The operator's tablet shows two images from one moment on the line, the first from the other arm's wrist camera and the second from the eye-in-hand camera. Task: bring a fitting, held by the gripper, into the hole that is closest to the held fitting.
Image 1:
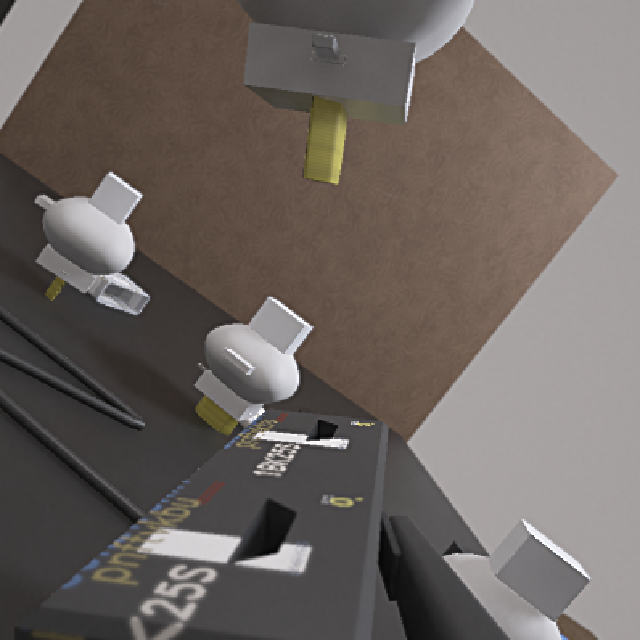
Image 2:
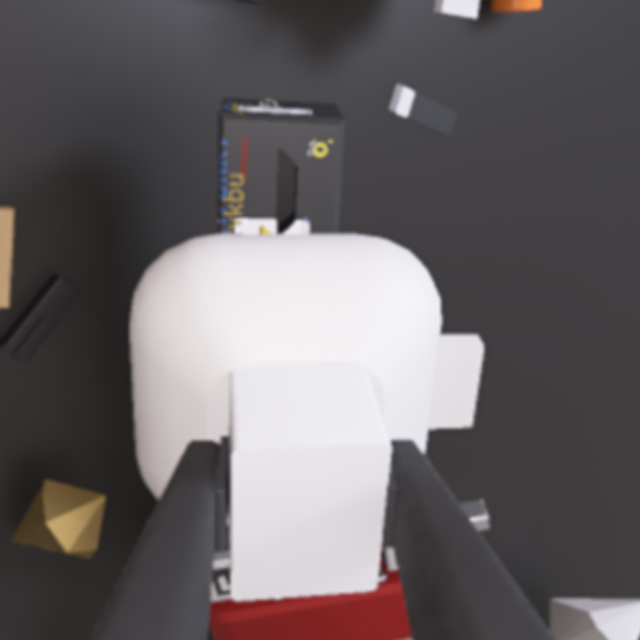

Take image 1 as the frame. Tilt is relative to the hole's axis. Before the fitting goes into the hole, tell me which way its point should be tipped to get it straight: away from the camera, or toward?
Toward

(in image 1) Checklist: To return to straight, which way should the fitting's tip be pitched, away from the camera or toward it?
The tip should be pitched 8° toward the camera.

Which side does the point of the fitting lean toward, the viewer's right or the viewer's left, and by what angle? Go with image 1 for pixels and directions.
The viewer's left, 3°

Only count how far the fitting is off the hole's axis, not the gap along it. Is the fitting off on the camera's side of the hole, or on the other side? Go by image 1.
the camera's side

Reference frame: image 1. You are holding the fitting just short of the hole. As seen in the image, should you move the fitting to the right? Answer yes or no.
Yes
